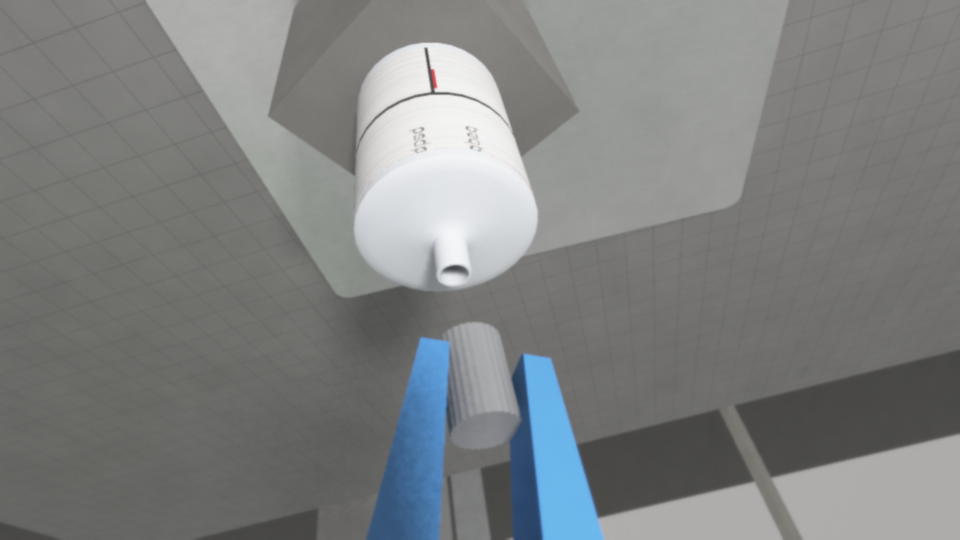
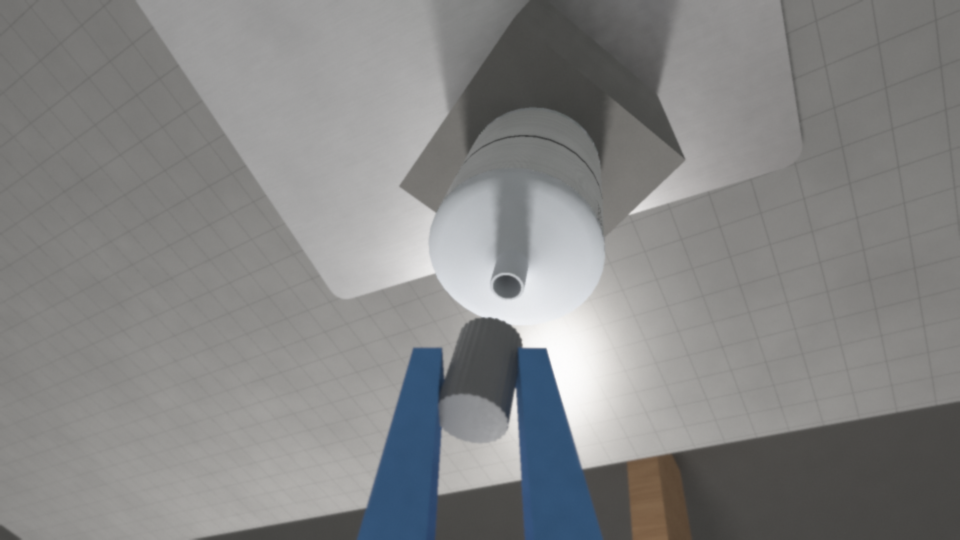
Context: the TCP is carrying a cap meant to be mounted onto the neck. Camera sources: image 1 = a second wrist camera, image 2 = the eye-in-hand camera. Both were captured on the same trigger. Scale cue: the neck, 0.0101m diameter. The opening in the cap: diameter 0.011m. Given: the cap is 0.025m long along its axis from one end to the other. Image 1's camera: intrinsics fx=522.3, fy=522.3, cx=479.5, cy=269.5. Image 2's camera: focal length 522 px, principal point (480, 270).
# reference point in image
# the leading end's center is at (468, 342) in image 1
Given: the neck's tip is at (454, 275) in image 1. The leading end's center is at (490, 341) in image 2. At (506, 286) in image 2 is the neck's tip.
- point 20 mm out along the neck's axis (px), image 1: (462, 332)
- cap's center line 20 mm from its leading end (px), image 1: (482, 412)
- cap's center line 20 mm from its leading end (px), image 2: (475, 403)
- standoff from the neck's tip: 24 mm
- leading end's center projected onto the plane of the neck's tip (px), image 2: (503, 288)
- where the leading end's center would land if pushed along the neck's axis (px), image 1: (458, 273)
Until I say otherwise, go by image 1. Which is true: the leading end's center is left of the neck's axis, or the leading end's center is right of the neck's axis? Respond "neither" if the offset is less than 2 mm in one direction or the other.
neither
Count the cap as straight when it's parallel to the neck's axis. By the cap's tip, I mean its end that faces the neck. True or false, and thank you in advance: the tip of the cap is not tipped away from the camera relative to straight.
False
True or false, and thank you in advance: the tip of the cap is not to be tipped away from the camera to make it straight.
True
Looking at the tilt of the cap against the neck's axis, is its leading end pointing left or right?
left
